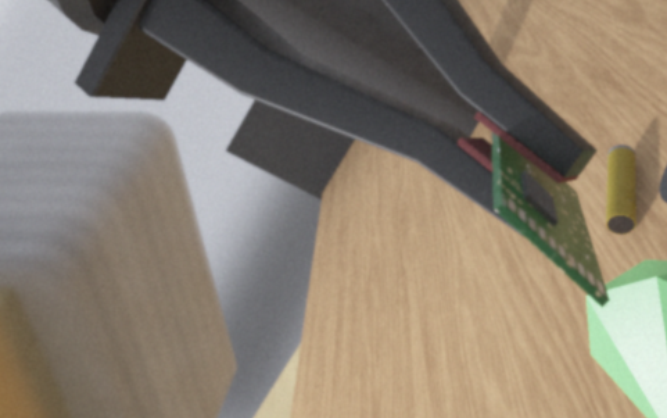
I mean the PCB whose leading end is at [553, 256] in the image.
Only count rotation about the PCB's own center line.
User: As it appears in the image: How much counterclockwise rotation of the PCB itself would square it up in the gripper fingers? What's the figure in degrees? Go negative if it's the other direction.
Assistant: 11.4
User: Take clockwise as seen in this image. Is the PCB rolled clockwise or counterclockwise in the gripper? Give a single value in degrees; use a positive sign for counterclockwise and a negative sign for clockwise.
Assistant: -11.4
